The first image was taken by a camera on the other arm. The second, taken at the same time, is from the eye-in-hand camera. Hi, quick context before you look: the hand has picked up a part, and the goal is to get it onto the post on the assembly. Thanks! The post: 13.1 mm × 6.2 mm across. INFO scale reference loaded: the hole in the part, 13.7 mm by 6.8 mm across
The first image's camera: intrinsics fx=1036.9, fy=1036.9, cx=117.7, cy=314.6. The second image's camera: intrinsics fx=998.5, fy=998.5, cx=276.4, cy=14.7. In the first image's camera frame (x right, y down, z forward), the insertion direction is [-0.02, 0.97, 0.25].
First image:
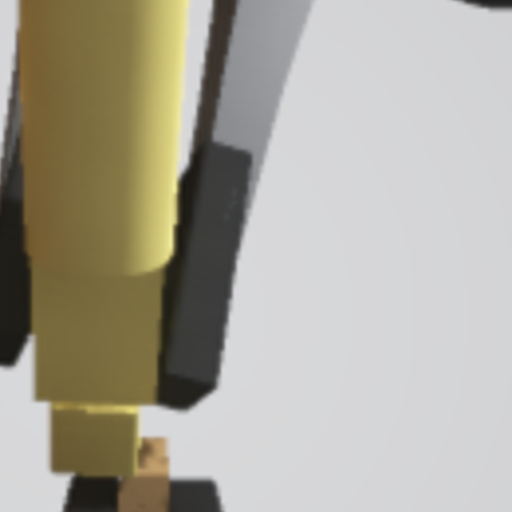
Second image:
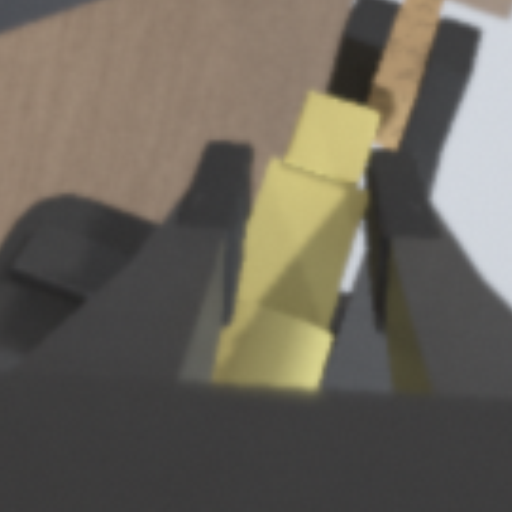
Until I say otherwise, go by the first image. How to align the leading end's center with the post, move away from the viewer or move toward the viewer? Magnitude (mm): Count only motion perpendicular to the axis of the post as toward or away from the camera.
Toward, 0.1 mm
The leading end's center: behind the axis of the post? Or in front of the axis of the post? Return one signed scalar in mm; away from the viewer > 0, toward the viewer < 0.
0.1
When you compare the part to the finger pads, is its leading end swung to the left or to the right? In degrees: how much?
Right, 16 degrees
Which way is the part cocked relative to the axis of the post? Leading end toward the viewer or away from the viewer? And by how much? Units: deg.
Away, 21 degrees
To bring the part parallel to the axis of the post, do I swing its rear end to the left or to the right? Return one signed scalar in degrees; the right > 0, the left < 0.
-1
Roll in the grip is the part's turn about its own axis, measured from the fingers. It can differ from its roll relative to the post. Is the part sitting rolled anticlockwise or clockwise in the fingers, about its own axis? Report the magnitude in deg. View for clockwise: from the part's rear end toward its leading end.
Clockwise, 2 degrees
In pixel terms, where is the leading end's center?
[97, 429]
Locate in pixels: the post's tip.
[144, 454]
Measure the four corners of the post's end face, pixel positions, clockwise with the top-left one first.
[122, 436], [167, 437], [169, 475], [119, 473]
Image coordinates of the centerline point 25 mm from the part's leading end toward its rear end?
[100, 267]
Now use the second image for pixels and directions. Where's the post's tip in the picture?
[385, 118]
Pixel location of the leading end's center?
[340, 120]
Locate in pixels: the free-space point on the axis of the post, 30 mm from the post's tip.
[329, 285]
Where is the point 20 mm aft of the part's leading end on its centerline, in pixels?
[297, 248]
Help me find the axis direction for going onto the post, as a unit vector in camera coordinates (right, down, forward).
[0.31, -0.65, 0.69]
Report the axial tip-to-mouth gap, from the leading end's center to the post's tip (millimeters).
3.3 mm
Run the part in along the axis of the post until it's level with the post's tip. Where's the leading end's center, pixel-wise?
[345, 105]
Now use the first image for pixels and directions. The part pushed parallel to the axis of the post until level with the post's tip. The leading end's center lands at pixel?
[97, 453]
